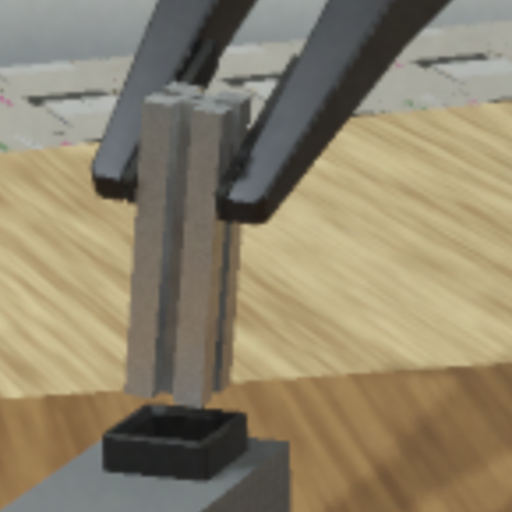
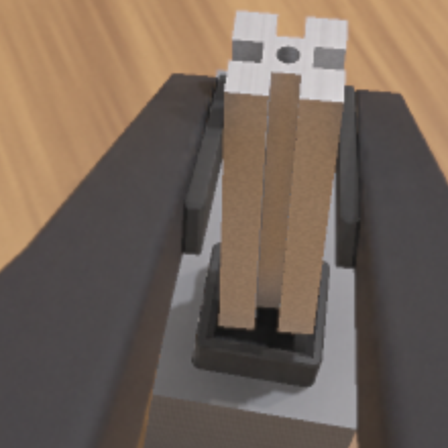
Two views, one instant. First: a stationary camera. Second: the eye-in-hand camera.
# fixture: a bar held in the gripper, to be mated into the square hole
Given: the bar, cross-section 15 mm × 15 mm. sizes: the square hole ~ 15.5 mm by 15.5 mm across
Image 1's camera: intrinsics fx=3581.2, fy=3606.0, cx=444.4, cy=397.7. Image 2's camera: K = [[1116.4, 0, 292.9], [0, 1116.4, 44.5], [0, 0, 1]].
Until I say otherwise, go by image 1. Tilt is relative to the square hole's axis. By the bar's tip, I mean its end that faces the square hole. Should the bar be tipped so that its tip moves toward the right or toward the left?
Its tip should move toward the right.
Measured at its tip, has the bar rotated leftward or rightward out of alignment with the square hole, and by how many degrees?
Leftward, 5°
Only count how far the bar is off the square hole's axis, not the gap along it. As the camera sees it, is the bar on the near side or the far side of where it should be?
the far side
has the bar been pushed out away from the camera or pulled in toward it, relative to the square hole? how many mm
pushed out away from the camera, 1.3 mm
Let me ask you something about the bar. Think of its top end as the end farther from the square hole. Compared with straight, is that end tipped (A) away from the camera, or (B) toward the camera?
B
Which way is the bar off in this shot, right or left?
It's off to the right.
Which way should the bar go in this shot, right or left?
It should go left.
